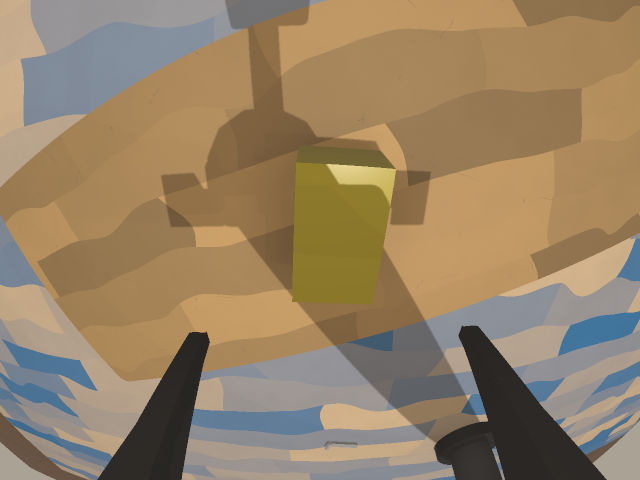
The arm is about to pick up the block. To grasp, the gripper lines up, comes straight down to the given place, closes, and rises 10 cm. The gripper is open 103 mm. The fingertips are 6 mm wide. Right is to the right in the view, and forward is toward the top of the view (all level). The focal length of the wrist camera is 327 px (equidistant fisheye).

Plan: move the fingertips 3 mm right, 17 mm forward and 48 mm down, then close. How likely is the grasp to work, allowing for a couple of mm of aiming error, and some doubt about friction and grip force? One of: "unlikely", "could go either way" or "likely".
could go either way

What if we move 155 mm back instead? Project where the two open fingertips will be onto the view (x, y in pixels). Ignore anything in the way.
(259, 474) and (397, 469)

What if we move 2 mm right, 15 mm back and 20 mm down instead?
(229, 329) and (442, 324)

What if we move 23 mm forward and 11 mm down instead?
(203, 275) and (463, 271)

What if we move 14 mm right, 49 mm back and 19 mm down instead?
(261, 376) and (447, 367)

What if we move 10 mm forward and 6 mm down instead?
(207, 308) and (460, 303)

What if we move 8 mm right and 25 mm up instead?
(215, 389) and (500, 373)

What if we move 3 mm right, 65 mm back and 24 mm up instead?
(235, 458) and (441, 449)
